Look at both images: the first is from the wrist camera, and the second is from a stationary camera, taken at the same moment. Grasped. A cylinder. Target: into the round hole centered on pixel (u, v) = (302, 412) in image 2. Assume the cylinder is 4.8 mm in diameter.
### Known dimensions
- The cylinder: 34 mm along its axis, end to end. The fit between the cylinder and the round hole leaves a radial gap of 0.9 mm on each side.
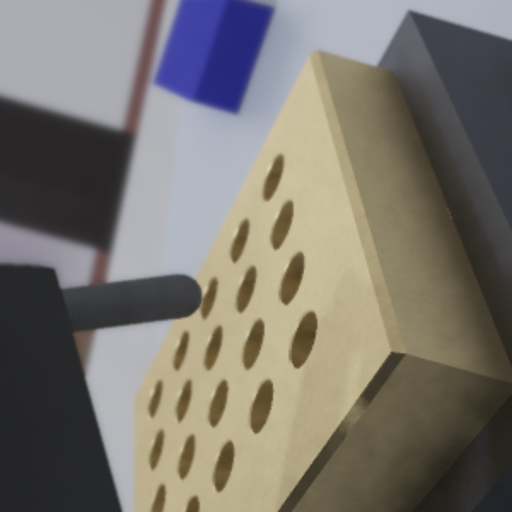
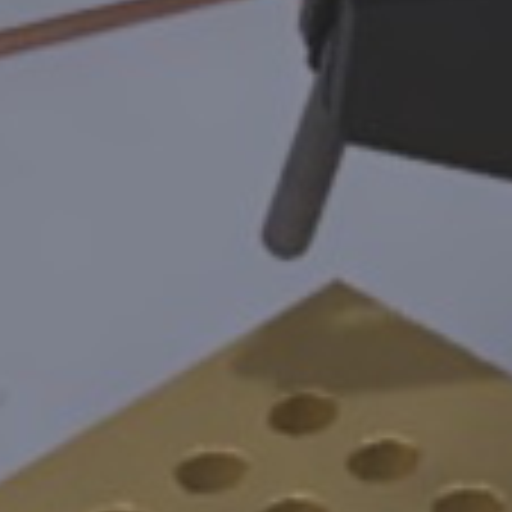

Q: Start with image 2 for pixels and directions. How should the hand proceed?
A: Swing the cylinder's back end 23° to the left and 3° nearer to the camera, pivoting on its leading end. Move the cylinder 6 mm nearer to the camera. Then slide it straight in.
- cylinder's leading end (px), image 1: [199, 293]
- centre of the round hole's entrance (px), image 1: [302, 339]
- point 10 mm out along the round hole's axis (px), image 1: [217, 315]
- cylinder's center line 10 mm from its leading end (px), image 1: [110, 304]
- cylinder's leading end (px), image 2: [279, 255]
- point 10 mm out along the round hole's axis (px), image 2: [290, 326]
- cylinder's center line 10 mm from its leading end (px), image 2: [311, 165]
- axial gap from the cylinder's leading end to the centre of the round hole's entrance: 14 mm
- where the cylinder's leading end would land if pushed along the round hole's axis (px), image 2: [295, 376]
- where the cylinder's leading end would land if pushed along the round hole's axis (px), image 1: [326, 328]
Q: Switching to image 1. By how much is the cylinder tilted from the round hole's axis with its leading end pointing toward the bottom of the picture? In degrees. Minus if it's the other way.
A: -22
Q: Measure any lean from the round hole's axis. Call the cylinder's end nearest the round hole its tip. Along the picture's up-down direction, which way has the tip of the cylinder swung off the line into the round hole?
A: Upward
